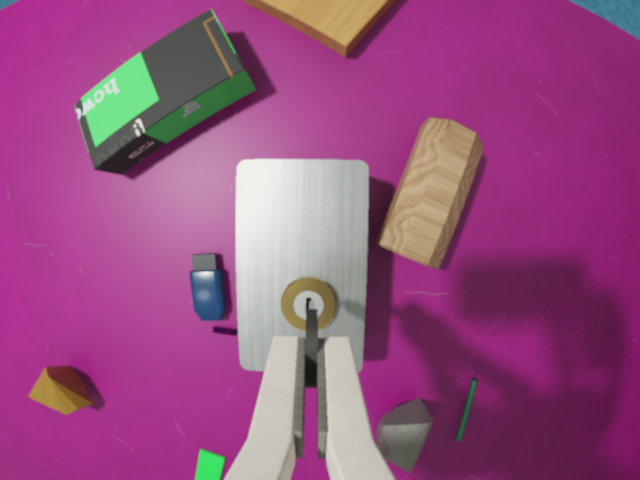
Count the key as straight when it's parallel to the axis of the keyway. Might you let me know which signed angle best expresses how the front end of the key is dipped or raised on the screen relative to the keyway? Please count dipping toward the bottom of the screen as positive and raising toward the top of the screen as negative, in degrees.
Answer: -3.5°
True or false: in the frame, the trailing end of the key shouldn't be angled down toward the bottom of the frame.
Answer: True
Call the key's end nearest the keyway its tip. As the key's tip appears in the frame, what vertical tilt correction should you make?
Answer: Tip tilted down
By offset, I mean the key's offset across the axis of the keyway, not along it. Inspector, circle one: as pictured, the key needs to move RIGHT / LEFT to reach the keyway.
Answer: Left
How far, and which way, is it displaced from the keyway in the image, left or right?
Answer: 2 mm right
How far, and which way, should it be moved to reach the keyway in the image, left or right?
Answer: 2 mm left
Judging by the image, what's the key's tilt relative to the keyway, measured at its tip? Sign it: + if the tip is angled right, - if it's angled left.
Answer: -2.3°
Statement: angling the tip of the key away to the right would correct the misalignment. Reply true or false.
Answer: true
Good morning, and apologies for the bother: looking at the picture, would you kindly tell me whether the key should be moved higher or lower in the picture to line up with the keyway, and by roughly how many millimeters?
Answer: Lower, by 7 mm
